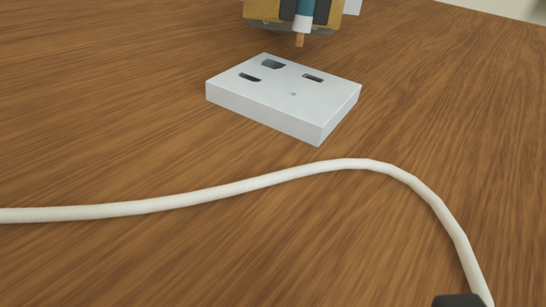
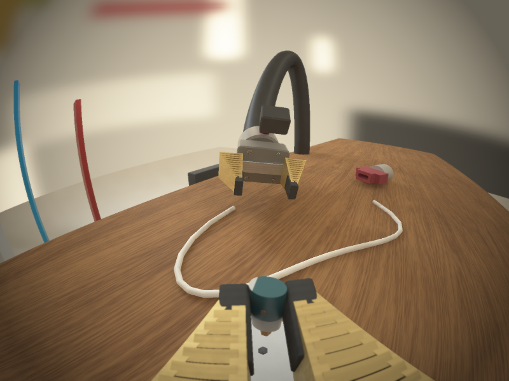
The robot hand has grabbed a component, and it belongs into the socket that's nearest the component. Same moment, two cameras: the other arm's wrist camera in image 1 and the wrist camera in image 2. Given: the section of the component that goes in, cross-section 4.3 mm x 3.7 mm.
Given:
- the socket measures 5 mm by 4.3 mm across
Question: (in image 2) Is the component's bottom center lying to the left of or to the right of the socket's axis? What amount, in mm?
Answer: right, 1 mm
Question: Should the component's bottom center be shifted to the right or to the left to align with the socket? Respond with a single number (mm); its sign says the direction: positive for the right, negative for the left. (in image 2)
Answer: -1
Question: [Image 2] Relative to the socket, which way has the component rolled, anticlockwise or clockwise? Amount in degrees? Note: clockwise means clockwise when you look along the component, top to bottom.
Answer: Can't tell exactly from this view: somewhere between 1° anticlockwise and 33° anticlockwise. I'd look again from closer, or from another side.
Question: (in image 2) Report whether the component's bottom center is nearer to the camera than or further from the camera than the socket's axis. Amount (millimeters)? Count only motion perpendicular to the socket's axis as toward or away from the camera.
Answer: nearer, 4 mm
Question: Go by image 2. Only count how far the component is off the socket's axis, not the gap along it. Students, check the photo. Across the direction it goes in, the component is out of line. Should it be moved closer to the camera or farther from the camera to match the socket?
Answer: Farther
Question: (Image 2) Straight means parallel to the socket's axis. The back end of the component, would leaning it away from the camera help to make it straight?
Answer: Yes
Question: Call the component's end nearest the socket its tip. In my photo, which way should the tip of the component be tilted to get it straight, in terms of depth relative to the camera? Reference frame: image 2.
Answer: Toward the camera
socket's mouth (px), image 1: [292, 93]
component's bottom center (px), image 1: [298, 46]
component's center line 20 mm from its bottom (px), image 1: [305, 6]
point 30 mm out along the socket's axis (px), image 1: [300, 43]
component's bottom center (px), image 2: [265, 331]
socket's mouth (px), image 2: [262, 350]
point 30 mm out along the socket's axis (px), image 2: [264, 318]
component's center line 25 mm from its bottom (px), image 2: [267, 296]
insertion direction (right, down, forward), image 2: [0.01, 0.94, 0.35]
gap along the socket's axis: 27 mm
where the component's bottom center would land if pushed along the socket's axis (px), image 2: [263, 358]
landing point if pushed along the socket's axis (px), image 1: [291, 90]
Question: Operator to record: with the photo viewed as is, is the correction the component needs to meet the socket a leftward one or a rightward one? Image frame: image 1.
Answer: Rightward
